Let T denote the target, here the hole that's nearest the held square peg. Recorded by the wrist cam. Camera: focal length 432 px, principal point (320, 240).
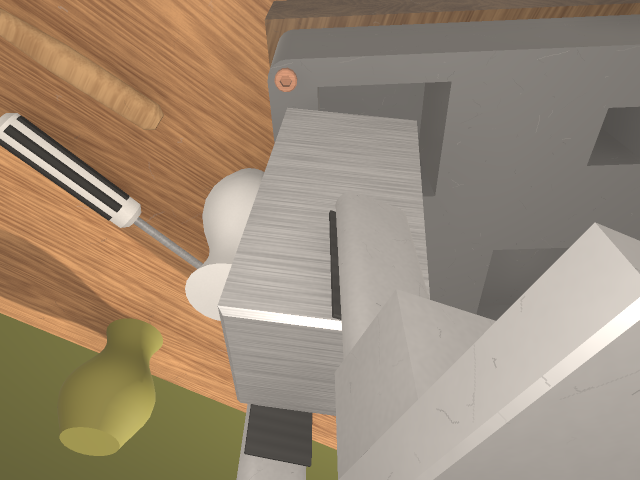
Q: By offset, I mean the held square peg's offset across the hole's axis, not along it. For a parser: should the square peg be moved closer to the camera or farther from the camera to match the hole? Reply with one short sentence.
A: It should be moved closer to the camera.

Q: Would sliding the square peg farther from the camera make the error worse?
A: Yes

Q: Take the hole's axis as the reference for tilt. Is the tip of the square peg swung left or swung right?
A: It's swung right.

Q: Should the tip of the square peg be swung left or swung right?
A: It should be swung left.

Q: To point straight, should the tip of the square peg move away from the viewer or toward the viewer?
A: away

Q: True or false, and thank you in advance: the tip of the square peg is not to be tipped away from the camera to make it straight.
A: False

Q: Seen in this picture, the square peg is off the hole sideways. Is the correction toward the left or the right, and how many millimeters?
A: Toward the right, 11.9 mm

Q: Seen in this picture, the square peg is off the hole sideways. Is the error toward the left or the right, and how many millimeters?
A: Toward the left, 11.9 mm

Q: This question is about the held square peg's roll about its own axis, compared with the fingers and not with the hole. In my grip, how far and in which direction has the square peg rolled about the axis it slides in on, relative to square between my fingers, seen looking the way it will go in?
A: 20° counterclockwise

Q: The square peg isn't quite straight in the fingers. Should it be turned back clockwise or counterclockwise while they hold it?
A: It should be turned back clockwise, 20 degrees.

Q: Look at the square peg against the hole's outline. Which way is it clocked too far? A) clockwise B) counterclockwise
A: A
